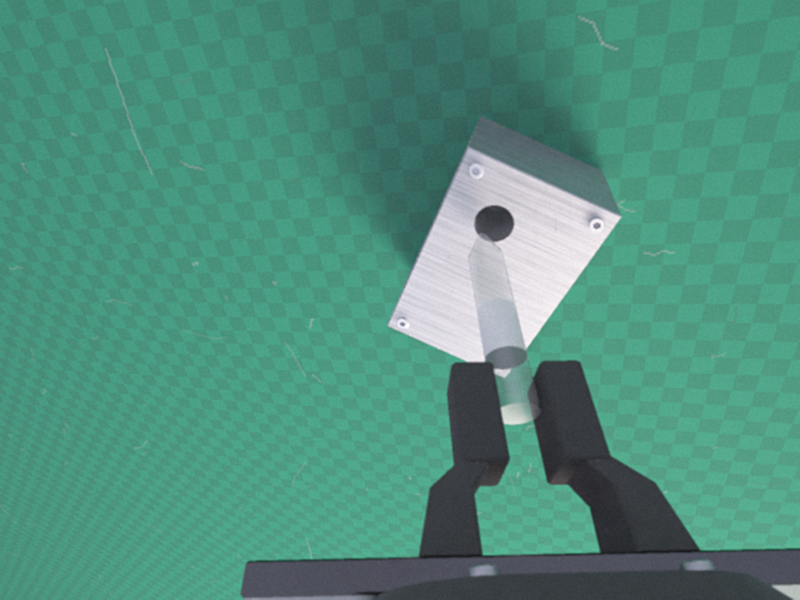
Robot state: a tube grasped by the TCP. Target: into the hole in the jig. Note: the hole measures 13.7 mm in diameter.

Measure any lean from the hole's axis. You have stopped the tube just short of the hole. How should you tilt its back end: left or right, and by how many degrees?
Left, 14.7°
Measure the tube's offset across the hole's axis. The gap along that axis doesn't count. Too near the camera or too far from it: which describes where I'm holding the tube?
Too far from it.
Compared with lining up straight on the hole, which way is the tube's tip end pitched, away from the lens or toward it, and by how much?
Toward the lens, 16.1°
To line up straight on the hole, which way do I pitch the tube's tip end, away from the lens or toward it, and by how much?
Away from the lens, 16.1°
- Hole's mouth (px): [493, 223]
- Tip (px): [481, 236]
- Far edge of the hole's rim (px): [490, 241]
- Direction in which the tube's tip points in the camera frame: [-0.02, -0.76, 0.65]
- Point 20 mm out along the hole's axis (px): [489, 249]
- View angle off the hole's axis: 23.1°
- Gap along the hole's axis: 3.5 mm
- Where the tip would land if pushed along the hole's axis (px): [482, 232]
